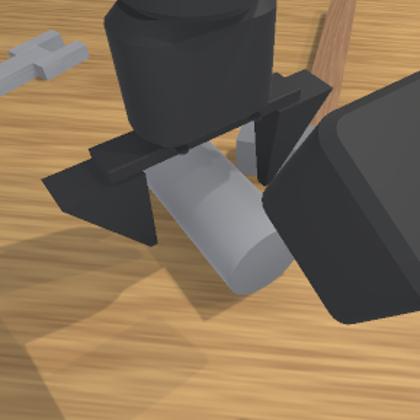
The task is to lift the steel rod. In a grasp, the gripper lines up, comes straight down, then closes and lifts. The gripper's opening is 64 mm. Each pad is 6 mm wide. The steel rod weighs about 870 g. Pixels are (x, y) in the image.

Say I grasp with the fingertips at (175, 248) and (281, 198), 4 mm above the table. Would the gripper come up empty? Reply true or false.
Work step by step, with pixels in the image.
Way in: clear.
The fingers overlap it by 36 mm from their tips.
Width at the pads: 39 mm
Once gripped, the pads press on it head-on.
Weight: about 870 g
Center of mass: (210, 198), 6 mm horizontally from the middle of where it's gripped
The pads can hold that.
Answer: false
